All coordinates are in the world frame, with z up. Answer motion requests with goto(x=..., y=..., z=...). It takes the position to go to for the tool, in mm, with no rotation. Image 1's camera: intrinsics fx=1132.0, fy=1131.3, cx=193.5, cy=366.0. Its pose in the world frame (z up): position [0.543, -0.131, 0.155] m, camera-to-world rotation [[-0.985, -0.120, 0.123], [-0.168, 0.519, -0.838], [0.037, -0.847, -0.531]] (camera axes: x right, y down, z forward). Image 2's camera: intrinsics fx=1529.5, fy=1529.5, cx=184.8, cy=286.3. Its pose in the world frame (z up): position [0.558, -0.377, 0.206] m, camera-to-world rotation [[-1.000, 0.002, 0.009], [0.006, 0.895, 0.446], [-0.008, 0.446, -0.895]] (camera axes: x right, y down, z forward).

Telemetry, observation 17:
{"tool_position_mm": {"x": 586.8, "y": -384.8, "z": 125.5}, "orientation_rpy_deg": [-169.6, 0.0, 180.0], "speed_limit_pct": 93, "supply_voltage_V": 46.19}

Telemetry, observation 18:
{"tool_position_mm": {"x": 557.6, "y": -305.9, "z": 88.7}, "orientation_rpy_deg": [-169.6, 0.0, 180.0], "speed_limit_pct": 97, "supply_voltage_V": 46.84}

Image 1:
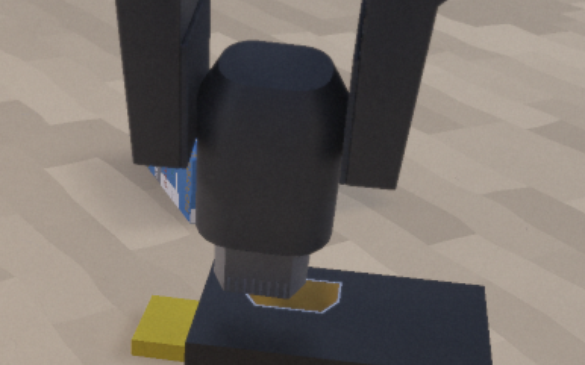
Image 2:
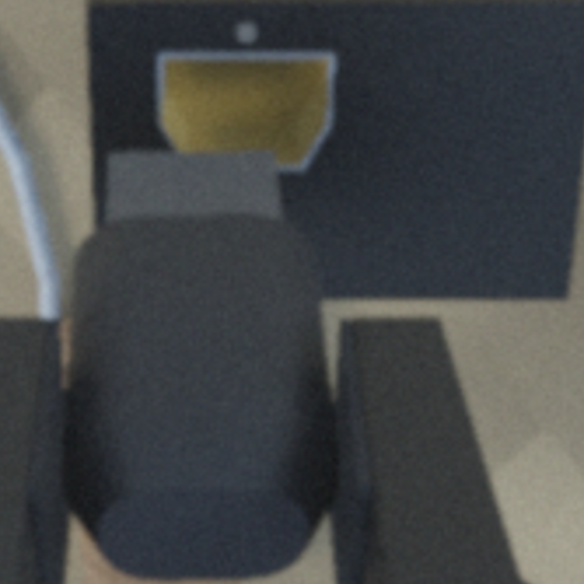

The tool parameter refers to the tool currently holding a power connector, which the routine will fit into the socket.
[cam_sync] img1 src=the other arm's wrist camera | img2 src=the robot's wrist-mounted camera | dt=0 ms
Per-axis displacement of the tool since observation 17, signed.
{"x": -29.2, "y": 78.9, "z": -36.8}
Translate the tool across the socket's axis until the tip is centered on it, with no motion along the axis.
goto(x=551.9, y=-312.4, z=88.7)
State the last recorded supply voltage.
46.84 V
